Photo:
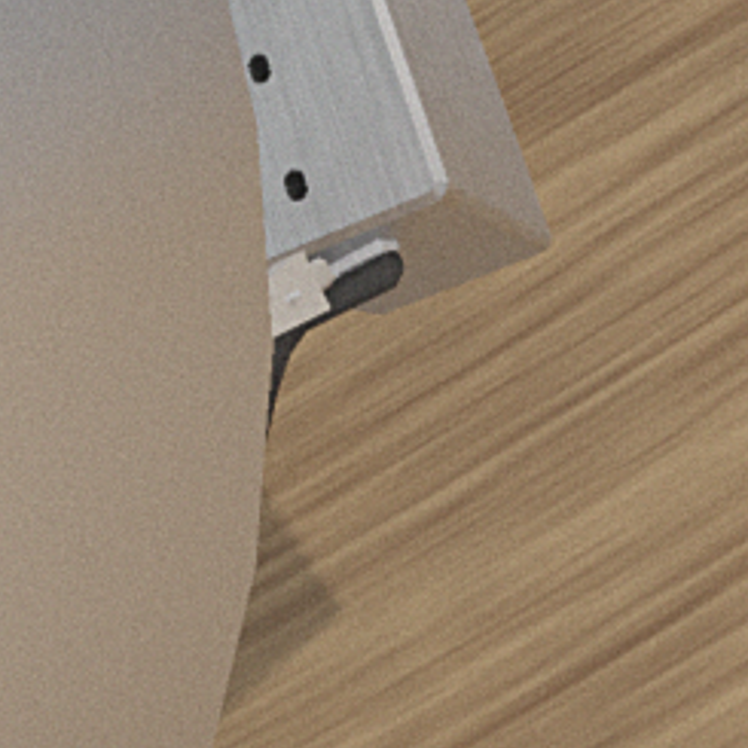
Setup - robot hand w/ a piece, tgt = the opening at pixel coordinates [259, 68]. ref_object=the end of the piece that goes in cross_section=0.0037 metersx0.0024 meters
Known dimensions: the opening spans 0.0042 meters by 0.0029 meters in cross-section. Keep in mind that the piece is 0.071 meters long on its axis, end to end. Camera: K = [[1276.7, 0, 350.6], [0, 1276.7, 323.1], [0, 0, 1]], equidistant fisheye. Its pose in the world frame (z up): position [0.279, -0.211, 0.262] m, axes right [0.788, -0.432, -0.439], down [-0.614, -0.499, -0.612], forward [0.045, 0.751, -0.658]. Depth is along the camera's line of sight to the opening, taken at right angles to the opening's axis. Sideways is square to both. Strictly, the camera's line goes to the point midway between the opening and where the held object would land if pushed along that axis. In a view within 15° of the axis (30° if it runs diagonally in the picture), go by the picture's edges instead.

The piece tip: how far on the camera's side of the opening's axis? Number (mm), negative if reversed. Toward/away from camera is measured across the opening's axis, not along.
19.5
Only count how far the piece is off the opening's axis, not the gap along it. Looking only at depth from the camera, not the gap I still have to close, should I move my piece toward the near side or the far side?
Toward the far side.
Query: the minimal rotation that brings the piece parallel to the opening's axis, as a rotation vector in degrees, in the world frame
[-16, 7, -2]
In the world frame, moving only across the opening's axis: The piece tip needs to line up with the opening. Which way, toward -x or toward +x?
+x
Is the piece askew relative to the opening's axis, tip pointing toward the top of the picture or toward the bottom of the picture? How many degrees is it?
11 degrees up
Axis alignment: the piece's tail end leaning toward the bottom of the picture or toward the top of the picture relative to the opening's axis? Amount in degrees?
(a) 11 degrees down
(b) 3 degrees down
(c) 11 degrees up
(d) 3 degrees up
a
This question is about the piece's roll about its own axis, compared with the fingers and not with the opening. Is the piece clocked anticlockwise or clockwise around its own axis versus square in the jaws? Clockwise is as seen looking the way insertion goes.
anticlockwise
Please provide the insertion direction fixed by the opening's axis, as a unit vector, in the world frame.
[0.30, 0.50, -0.81]
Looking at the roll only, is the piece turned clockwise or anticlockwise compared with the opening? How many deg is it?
Unclear from this view: probably between 20 degrees clockwise and 9 degrees anticlockwise. A closer look or another angle would help.
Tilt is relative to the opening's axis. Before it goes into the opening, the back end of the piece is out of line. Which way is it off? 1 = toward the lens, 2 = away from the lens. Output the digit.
1
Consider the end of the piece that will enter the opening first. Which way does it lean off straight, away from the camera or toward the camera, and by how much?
Away from the camera, 13°
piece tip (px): x=322, y=273
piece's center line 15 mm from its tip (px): x=285, y=297
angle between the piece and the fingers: 18 degrees
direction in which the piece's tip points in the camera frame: [0.24, -0.21, 0.95]
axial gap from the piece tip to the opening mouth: 1.5 mm
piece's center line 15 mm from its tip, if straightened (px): x=267, y=260
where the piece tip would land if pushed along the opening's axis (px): x=326, y=274
